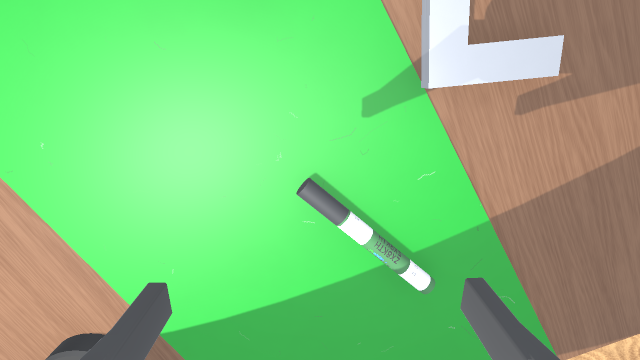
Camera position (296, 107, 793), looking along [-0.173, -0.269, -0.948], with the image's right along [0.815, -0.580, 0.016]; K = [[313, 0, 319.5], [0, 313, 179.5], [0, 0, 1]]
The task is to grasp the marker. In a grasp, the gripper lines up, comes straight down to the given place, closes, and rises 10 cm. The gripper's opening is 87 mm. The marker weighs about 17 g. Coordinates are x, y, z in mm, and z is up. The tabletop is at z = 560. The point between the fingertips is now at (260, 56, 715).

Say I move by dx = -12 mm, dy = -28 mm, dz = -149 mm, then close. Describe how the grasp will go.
It's held firmly, and lifts cleanly.

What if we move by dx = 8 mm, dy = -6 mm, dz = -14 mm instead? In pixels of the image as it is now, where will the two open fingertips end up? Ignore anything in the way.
(217, 270) and (472, 266)

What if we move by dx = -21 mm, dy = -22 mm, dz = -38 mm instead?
(209, 296) and (405, 293)

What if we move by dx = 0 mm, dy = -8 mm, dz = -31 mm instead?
(218, 259) and (437, 256)

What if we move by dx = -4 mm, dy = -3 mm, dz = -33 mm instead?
(204, 250) and (420, 247)
